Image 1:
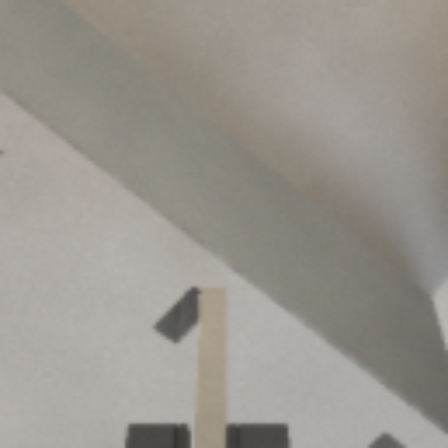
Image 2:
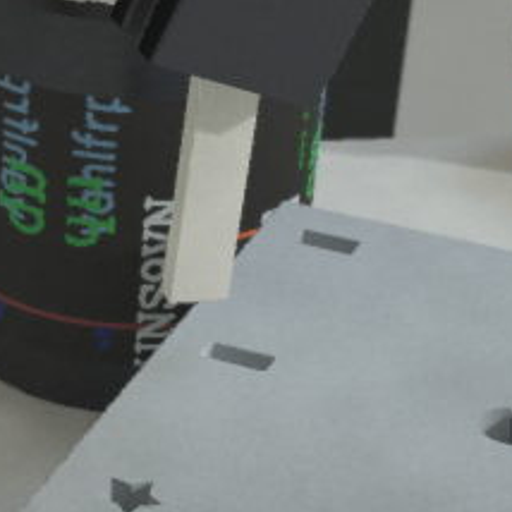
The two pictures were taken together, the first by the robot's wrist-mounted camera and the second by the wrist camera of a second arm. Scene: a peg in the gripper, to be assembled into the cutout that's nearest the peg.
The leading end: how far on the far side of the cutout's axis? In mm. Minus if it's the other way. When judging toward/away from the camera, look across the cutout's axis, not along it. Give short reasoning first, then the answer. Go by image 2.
Image 2: leading end at (193, 296), cutout at (238, 355)
Image 1: leading end at (214, 311), cutout at (184, 315)
Let g be the gap along the axis, d the offset away from image 2's camera, and s the offset to the right in image 2
s ≈ -6.3 mm
In image 2 it looks 7.0 mm out along the axis: 0.86 g + 0.51 d + 0.01 s = 7.0
In image 1 it looks 3.8 mm across the axis (right is positive): 0.95 d - 0.32 s = 3.8
Solving: g = 7.1 mm, d = 1.9 mm
So: 1.9
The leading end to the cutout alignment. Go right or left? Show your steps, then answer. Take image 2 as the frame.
Leading end at (193, 296), cutout at (238, 355)
Gap along the axis ≈ 7.1 mm
Pushed straight in, it lands at (189, 344)
Its miss has a component of 49.4 px left
Scale that way ≈ 7.85 px/mm
Offset = 49.4 / 7.85 = 6.3 mm
So: right
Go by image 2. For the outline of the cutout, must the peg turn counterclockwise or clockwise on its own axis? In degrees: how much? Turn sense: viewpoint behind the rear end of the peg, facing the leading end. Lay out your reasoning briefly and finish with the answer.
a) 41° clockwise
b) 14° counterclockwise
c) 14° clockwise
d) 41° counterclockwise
Across its leading end, its midline runs from (164, 298) to (222, 295)
Matched to the cutout, that would run from (164, 288) to (222, 305)
So it's rolled about 41° counterclockwise
So: a
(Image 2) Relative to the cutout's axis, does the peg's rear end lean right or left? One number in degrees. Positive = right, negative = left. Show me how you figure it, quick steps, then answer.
Leading end at (193, 296)
20 mm back along its center line: (214, 155)
If it were straight, that would be at (205, 155)
The difference has a component of 8.9 px right
At about 8.22 px/mm, that's 8.9 / 8.22 = 1.1 mm
Its rear end leans asin(1.1 / 20) = 3° that way, so its leading end points left
So: 3
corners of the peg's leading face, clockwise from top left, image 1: (200, 285), (227, 285), (227, 337), (201, 337)
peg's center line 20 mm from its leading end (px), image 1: (211, 418)
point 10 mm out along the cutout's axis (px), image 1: (181, 359)
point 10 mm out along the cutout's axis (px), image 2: (245, 288)
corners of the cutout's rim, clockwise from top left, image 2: (212, 340), (275, 356), (264, 371), (201, 354)
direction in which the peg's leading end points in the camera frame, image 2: [-0.04, 0.87, 0.50]
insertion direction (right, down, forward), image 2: [0.02, 0.86, 0.51]
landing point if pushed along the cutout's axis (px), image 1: (215, 282)
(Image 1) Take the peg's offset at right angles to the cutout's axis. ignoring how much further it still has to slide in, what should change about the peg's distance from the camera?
make it farther
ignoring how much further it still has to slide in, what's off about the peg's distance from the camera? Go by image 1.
it's too close
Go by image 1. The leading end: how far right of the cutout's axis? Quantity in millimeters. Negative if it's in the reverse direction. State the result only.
3.9
